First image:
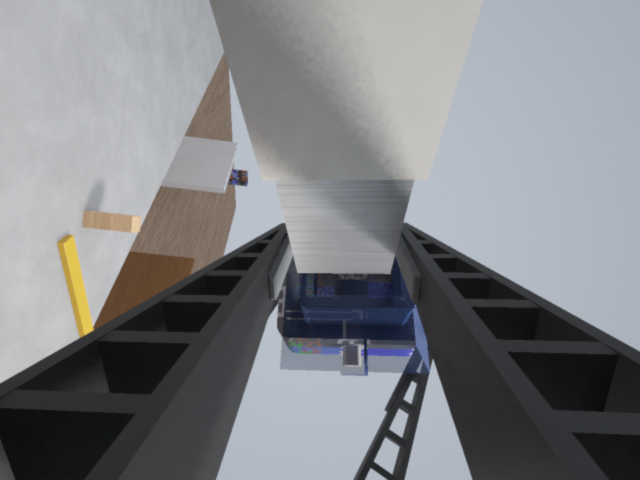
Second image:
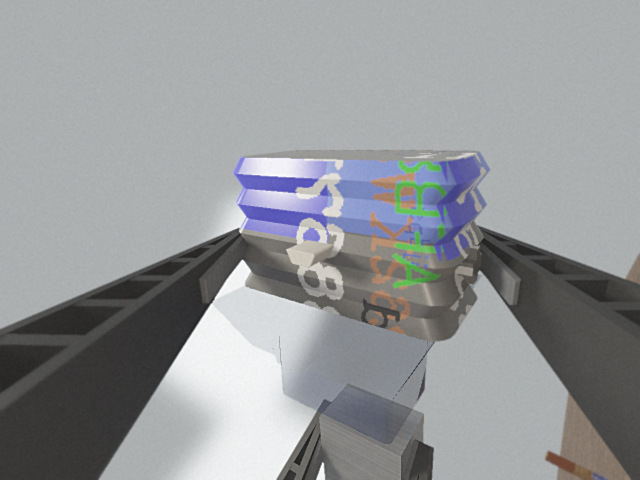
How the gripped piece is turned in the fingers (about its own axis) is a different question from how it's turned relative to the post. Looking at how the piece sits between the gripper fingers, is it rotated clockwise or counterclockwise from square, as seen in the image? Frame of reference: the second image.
Clockwise

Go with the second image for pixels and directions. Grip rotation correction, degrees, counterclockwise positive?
+30°

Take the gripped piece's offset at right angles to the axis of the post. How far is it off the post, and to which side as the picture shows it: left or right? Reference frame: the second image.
4.9 mm to the left

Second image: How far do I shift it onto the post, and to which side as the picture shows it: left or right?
4.9 mm to the right

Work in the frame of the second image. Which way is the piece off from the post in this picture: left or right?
left

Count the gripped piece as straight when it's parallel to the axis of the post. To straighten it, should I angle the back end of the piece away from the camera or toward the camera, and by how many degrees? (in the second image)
Toward the camera, 2 degrees

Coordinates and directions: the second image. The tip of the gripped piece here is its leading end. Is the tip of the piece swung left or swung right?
It's swung left.
